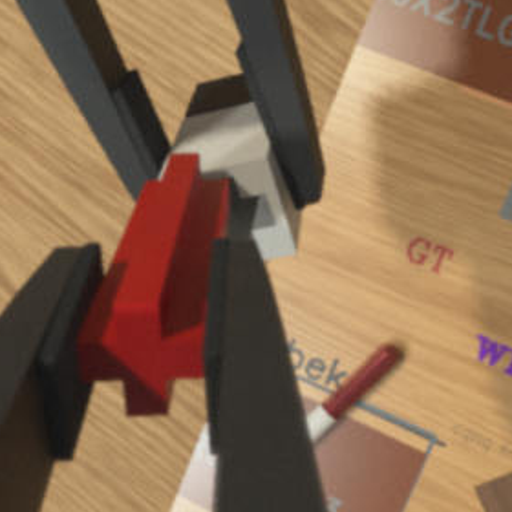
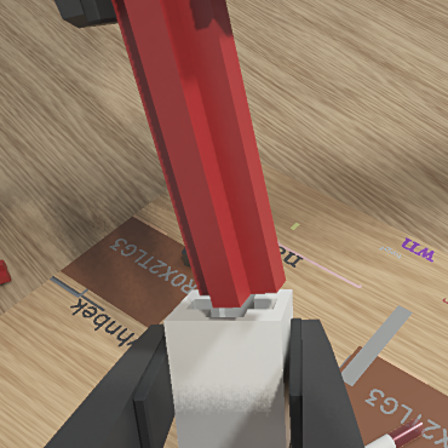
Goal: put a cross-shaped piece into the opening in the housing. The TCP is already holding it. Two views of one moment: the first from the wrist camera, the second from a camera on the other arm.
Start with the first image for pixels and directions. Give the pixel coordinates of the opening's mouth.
(228, 218)
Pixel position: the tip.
(188, 193)
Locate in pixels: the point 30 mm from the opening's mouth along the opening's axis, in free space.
(208, 297)
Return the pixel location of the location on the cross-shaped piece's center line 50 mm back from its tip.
(162, 286)
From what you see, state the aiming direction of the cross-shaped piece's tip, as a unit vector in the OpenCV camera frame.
[-0.02, -0.42, 0.91]
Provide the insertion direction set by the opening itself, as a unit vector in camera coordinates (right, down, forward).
[0.07, -0.60, 0.80]
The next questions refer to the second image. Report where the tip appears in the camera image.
(242, 288)
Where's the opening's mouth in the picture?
(232, 303)
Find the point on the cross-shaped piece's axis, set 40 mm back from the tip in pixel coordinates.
(187, 71)
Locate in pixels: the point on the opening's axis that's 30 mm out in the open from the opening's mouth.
(222, 160)
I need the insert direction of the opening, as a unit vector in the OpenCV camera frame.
[0.02, 0.93, 0.37]
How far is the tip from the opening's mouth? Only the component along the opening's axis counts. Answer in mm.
6.4 mm
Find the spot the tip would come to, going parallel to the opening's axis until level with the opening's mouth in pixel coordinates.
(244, 318)
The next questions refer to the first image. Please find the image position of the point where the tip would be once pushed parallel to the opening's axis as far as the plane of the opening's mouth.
(193, 178)
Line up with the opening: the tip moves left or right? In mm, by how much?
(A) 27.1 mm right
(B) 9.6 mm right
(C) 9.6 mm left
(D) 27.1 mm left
B
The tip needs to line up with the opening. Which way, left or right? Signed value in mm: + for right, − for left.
+9.6
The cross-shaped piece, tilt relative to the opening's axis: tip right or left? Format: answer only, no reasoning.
Left
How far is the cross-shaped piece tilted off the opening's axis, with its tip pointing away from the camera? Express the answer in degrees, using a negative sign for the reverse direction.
+13
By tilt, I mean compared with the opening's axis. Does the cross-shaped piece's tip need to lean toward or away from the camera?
It needs to lean toward the camera.
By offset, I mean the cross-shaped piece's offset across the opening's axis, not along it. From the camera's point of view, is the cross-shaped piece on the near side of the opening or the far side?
The near side.
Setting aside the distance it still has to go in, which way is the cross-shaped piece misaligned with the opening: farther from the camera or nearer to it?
Nearer
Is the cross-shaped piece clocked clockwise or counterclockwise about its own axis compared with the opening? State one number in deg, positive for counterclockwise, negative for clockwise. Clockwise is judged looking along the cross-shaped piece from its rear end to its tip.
-14
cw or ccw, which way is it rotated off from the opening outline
cw
